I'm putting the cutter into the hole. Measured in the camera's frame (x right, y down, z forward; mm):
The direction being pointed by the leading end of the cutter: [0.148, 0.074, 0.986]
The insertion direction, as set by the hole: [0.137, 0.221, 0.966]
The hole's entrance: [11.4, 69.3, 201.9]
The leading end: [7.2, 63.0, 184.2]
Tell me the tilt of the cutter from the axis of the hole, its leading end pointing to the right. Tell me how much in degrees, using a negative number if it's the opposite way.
1
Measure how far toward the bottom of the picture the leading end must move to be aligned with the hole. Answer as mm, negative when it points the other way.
2
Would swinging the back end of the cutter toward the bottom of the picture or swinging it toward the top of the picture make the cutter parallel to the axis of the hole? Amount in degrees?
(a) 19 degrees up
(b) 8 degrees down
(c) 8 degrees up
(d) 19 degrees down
c
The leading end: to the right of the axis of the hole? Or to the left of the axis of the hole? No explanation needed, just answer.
left
